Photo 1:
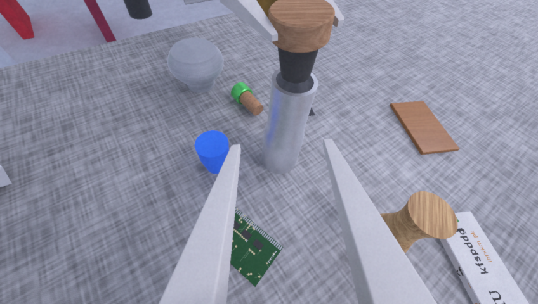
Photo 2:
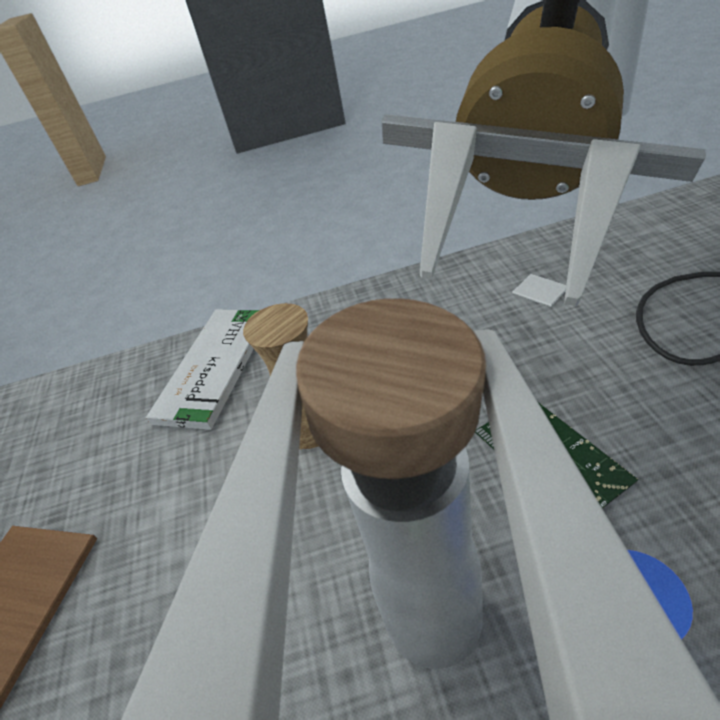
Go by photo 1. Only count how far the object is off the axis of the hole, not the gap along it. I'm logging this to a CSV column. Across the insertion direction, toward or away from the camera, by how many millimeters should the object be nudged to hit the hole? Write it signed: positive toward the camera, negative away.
4.7
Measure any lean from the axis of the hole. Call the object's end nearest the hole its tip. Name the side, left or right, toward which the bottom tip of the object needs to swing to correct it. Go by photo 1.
left
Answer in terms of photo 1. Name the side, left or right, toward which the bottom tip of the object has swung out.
right
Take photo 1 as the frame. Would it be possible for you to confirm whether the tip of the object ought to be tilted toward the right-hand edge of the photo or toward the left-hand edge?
It ought to be tilted toward the left-hand edge.
